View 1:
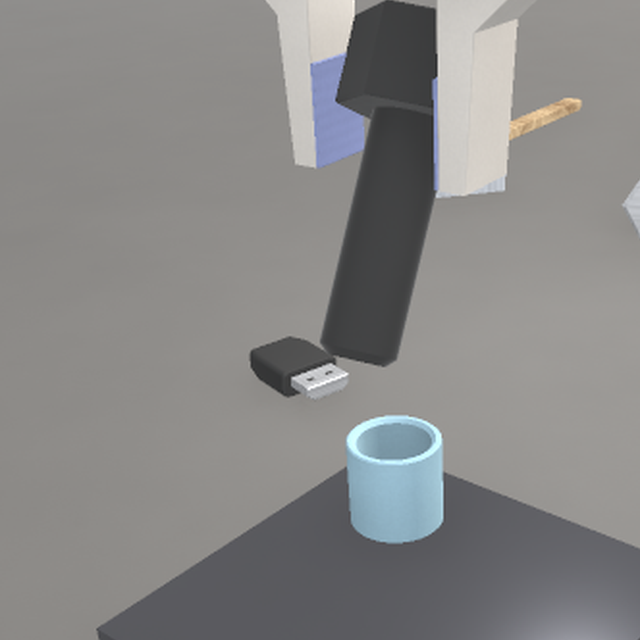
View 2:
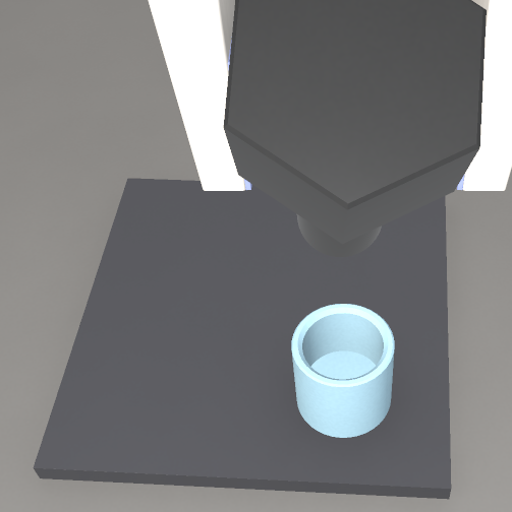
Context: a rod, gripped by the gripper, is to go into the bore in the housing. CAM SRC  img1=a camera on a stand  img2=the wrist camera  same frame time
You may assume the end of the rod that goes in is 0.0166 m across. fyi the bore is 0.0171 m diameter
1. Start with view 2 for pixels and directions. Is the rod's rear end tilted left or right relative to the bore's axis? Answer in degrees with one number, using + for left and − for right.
-2
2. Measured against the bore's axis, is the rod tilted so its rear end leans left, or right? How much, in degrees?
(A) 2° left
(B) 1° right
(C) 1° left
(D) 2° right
D
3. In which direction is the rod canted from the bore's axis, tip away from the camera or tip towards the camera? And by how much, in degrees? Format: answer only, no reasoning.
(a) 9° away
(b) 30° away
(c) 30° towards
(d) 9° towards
b
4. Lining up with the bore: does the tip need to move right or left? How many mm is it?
right, 0.1 mm
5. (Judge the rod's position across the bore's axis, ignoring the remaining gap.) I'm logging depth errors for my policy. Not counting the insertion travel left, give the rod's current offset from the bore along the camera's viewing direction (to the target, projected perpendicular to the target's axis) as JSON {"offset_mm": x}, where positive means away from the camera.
{"offset_mm": 12.1}
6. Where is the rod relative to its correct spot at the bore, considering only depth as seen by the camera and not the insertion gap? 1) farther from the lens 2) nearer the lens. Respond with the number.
1
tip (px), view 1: [356, 360]
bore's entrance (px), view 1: [393, 438]
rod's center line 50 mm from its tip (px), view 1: [411, 122]
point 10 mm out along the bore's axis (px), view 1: [391, 399]
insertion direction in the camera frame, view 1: [0.06, 0.87, 0.50]
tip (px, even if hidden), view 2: [339, 217]
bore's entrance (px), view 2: [343, 342]
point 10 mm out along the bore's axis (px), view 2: [342, 313]
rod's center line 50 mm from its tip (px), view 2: [350, 127]
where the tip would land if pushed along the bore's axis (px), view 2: [341, 297]
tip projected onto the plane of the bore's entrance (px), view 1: [362, 462]
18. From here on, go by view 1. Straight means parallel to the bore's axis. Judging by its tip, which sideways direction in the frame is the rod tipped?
Left
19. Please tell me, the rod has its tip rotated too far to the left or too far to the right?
Too far to the left.
